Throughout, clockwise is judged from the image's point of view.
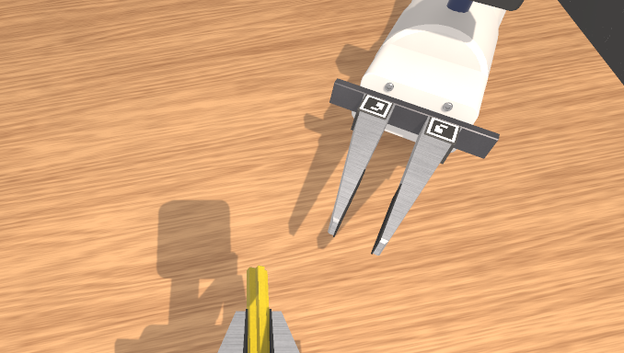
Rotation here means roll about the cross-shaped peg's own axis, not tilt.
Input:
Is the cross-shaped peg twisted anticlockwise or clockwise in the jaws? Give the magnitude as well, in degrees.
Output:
25° clockwise
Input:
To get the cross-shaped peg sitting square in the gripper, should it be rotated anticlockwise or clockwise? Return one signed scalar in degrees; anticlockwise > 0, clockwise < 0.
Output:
+25
